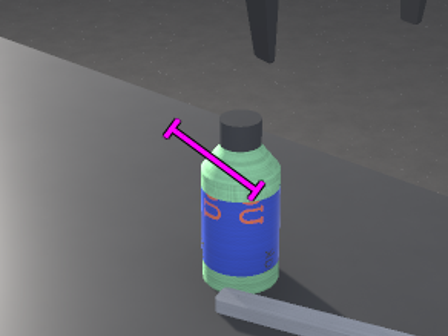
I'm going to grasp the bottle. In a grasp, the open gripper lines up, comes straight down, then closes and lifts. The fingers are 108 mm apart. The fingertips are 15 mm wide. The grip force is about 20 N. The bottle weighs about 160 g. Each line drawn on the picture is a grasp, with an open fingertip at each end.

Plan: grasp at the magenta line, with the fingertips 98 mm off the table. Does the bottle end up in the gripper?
No
